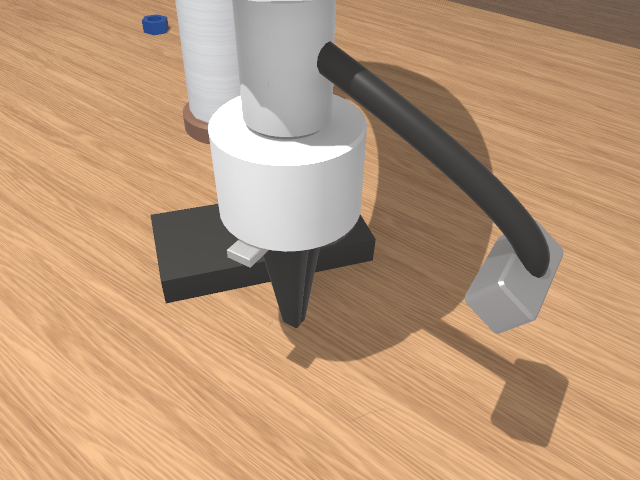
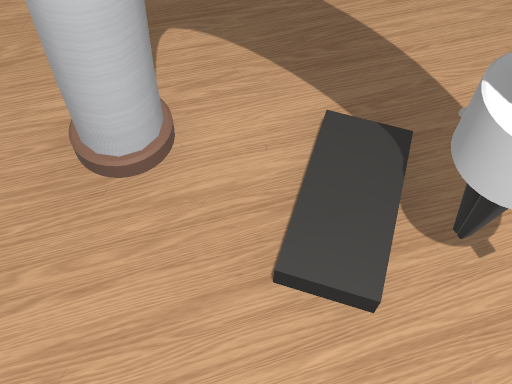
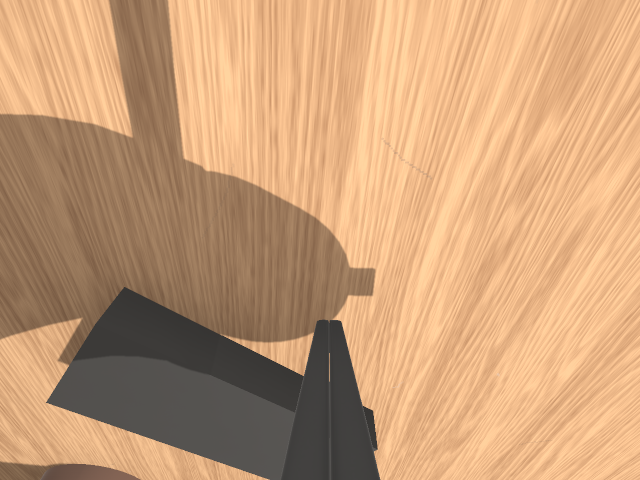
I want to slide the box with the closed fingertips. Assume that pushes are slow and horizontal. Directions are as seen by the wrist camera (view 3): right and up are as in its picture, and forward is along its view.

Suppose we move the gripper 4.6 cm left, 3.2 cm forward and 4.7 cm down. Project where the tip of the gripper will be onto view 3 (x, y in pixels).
(243, 395)

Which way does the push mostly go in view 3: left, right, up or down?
left

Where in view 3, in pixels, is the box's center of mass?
(227, 407)

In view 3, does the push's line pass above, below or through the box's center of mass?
Through it

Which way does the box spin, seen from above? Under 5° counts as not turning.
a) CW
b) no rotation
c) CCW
b

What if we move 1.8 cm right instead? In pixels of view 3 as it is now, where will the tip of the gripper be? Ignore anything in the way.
(368, 326)

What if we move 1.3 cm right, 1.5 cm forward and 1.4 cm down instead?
(354, 347)
